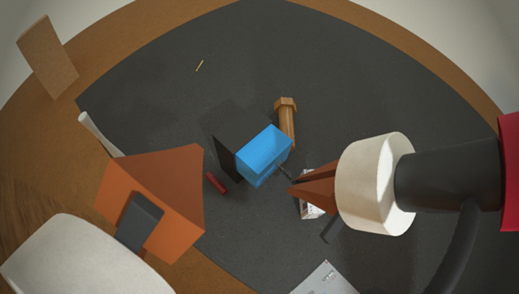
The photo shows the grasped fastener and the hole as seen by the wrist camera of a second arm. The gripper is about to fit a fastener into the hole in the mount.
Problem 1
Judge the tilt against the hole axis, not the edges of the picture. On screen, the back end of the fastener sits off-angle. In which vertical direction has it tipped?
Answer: Down
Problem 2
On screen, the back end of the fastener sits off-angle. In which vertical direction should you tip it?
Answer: Up
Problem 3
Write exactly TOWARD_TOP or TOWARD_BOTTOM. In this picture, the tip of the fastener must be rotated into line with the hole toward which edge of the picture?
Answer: TOWARD_BOTTOM
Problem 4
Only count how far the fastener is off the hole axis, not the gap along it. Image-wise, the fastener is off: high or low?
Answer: Low
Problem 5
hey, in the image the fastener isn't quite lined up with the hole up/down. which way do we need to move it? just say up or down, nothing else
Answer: up
